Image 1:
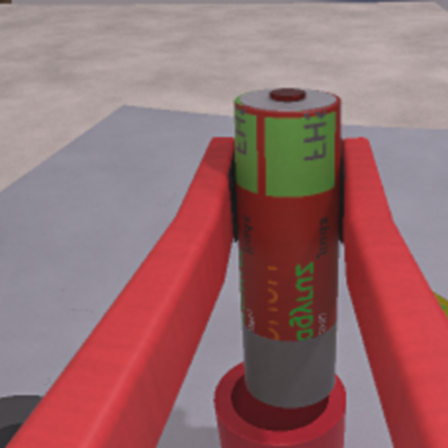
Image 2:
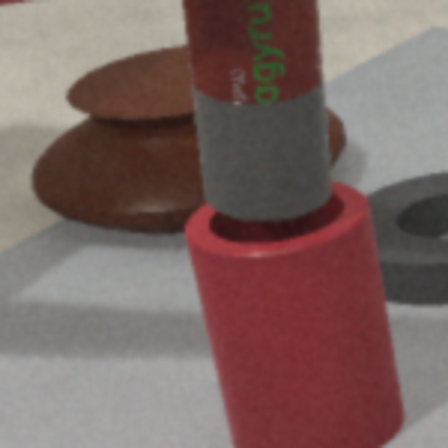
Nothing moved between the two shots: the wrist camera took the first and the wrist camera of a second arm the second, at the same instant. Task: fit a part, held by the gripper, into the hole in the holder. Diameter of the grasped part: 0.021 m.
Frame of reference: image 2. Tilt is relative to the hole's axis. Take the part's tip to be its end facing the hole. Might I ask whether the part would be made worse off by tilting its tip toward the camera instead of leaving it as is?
No

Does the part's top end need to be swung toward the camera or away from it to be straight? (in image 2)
The top end needs to be swung away from the camera.

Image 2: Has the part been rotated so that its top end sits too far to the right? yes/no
yes

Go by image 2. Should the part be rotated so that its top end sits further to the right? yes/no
no

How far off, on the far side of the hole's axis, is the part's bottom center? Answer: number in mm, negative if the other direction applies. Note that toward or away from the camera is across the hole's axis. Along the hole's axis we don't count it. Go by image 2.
-2.6

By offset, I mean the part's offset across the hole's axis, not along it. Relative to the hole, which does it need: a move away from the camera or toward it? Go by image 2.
away
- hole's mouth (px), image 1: (280, 395)
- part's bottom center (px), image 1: (290, 380)
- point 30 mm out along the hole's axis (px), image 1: (276, 305)
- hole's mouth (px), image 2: (276, 214)
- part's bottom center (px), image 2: (268, 194)
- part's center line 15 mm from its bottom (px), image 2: (260, 107)
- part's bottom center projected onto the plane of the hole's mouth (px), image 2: (274, 221)
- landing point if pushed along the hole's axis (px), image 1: (290, 393)
